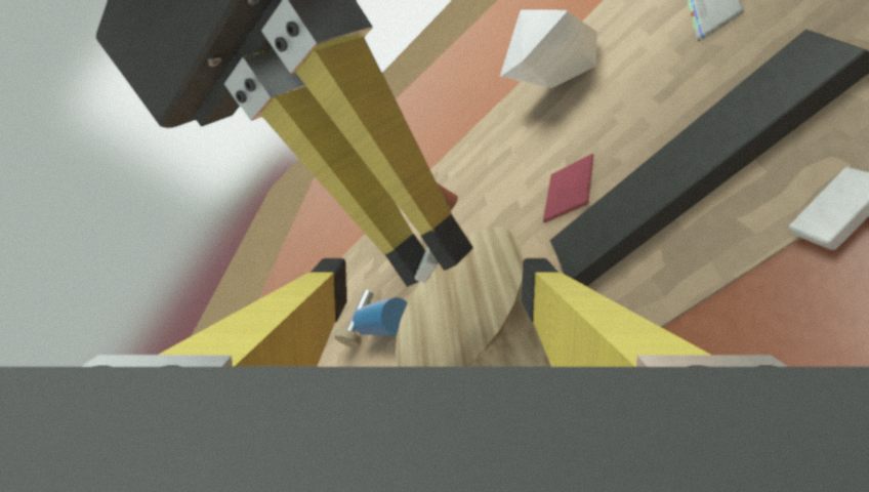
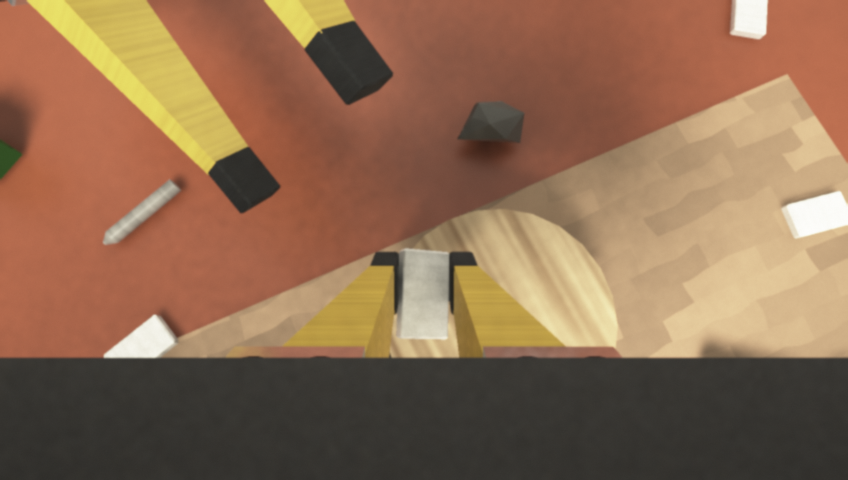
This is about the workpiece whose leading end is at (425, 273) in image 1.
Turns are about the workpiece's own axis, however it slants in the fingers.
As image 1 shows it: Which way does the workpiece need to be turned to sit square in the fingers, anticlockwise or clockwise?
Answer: Clockwise
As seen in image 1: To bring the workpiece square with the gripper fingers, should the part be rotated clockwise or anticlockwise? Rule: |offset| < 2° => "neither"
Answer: Clockwise
